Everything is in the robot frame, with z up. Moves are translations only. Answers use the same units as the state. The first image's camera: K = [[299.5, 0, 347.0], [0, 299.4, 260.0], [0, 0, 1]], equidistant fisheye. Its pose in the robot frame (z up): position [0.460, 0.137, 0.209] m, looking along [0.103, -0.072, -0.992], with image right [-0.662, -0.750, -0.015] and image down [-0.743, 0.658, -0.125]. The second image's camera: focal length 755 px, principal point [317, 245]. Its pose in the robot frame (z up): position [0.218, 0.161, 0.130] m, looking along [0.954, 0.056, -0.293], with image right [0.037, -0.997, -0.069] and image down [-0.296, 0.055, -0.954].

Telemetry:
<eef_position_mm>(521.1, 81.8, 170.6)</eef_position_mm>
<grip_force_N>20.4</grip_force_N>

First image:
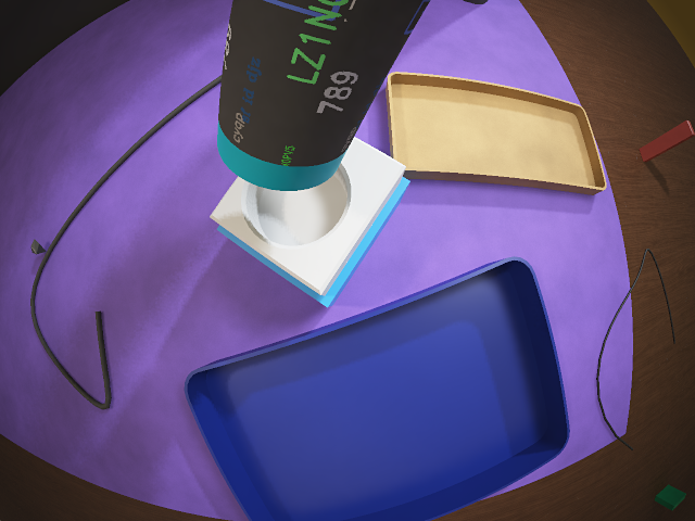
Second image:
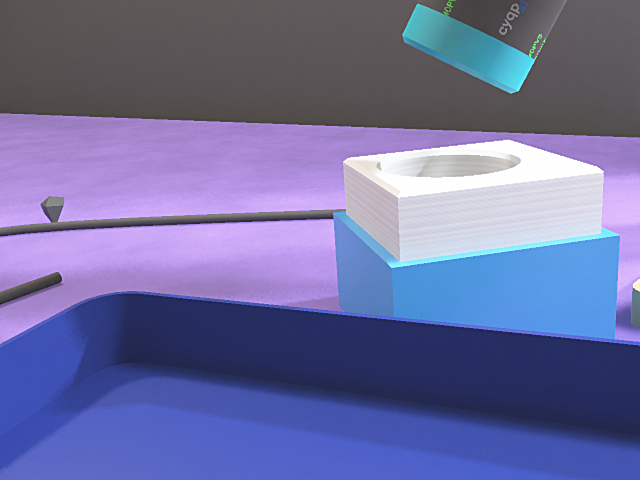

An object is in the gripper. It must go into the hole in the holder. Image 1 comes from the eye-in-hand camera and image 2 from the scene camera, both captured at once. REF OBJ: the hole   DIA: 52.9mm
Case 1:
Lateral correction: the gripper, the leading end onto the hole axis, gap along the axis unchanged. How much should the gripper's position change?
(-5.5, 5.2, 0.0)
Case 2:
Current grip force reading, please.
20.4 N
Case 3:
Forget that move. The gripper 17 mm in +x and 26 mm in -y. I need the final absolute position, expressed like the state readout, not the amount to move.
(538.1, 55.8, 170.6)
